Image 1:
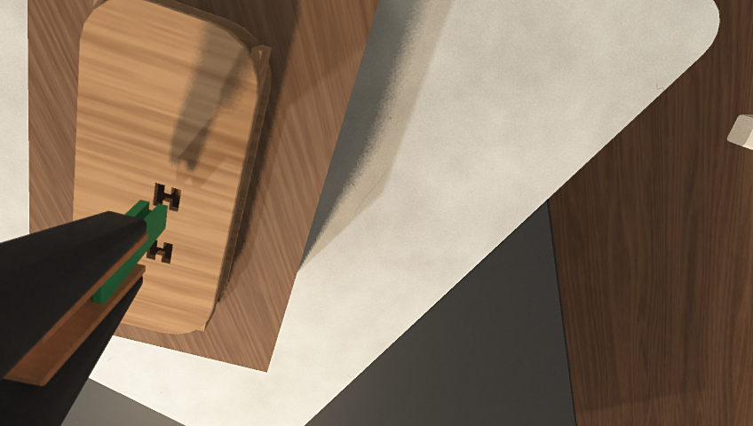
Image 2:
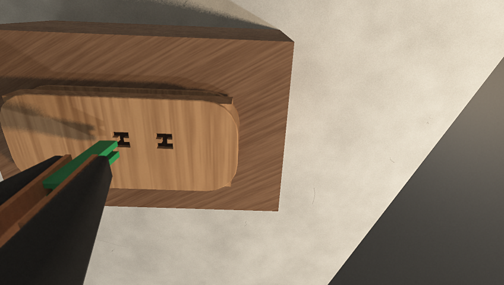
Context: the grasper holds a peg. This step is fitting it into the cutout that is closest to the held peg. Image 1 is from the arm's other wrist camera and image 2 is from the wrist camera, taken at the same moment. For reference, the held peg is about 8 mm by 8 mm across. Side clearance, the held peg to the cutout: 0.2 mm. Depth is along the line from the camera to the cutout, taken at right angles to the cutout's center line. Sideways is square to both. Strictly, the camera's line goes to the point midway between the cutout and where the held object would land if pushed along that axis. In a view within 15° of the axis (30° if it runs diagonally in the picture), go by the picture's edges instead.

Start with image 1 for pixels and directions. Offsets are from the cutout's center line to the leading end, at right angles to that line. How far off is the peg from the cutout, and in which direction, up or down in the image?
1 mm down
